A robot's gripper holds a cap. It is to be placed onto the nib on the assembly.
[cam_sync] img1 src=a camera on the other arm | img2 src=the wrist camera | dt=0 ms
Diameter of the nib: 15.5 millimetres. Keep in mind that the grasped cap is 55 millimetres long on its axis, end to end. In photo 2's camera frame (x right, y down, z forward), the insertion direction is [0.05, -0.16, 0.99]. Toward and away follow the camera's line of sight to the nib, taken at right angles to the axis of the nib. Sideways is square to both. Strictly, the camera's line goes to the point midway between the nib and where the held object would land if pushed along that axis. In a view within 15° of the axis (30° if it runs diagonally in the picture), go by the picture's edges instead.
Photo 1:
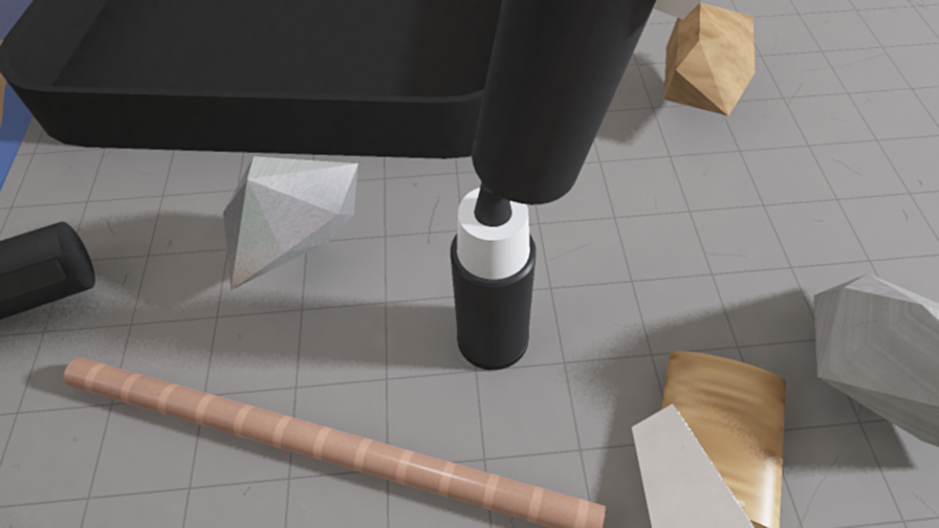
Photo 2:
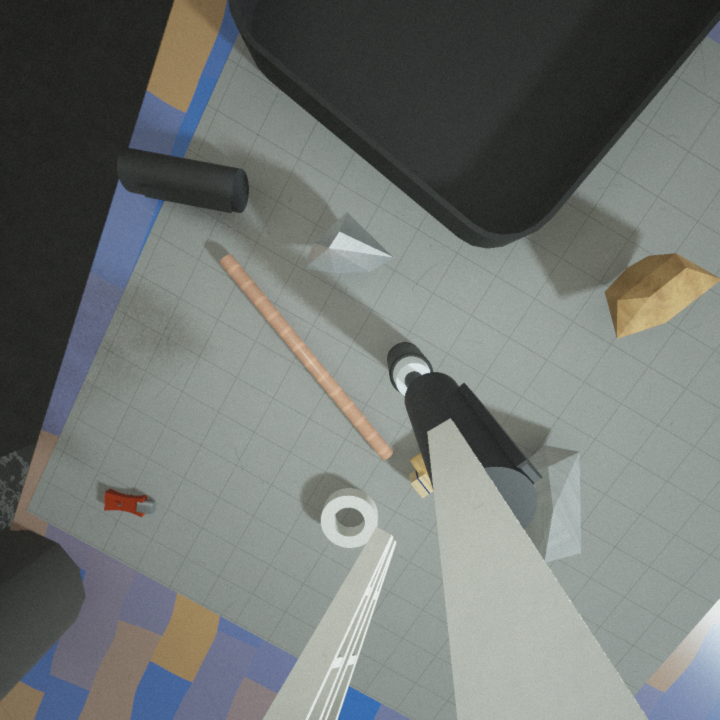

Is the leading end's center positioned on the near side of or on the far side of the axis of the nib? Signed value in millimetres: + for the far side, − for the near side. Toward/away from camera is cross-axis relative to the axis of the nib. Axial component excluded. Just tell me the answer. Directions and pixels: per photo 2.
5
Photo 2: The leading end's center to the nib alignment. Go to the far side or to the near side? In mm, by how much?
Near side, 5 mm
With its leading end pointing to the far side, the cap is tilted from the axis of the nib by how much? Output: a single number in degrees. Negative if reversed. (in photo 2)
-10
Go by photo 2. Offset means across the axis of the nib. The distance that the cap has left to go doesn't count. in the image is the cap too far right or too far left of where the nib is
too far right
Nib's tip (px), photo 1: (493, 183)
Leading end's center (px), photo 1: (525, 161)
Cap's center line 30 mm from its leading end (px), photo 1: (567, 29)
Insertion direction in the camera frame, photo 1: [0.01, 0.57, 0.82]
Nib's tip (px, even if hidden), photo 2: (416, 385)
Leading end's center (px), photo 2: (432, 398)
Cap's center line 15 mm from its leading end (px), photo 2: (442, 417)
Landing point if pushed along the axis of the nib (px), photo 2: (430, 394)
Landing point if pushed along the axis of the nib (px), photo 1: (523, 182)
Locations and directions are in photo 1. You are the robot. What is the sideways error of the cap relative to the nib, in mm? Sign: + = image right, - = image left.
+6 mm
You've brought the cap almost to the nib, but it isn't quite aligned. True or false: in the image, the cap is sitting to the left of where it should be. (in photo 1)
False
